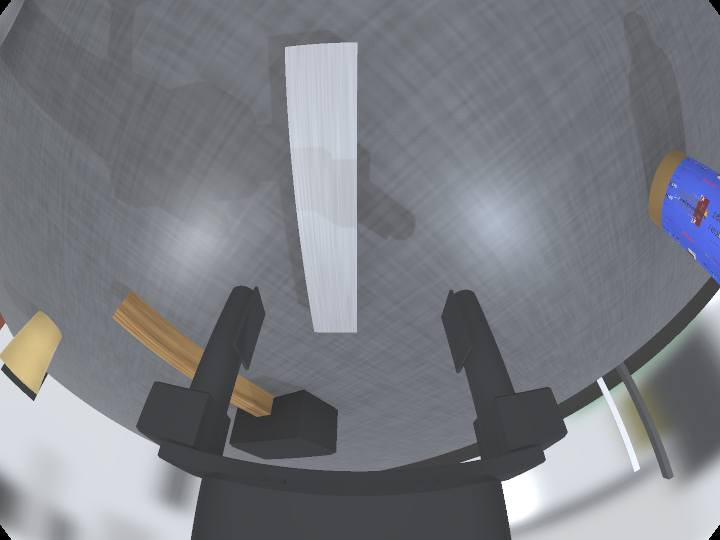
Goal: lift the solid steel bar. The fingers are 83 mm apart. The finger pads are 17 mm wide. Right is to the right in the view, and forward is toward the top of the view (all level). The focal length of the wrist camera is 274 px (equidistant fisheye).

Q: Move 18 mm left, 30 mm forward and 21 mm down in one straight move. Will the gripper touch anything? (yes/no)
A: no
